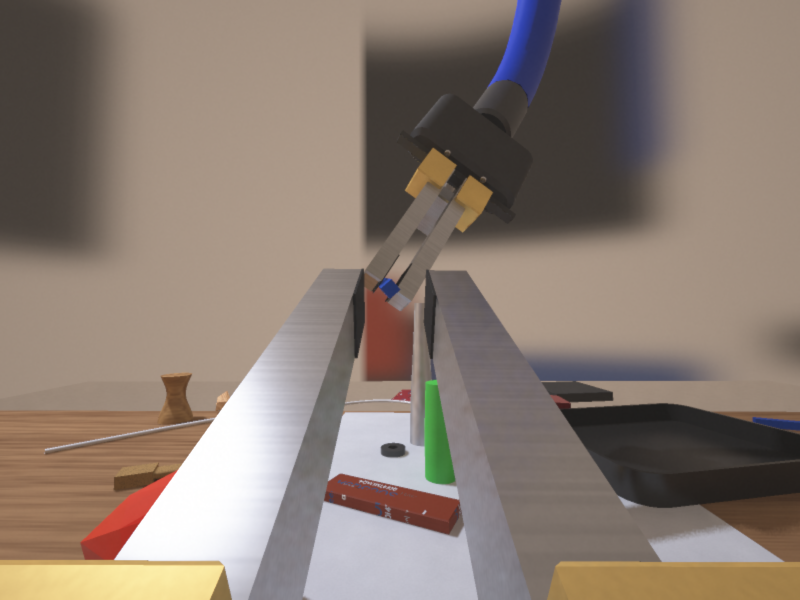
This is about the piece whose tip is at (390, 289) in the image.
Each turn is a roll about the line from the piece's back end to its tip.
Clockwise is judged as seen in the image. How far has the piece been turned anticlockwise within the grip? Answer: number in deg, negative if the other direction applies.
-15.1
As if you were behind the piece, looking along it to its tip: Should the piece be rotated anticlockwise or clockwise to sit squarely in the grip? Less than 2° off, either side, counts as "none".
Clockwise
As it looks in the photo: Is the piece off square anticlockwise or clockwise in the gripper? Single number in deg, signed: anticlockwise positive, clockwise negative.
-15.1
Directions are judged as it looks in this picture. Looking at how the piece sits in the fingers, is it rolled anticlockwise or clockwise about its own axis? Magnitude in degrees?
Clockwise, 15.1°
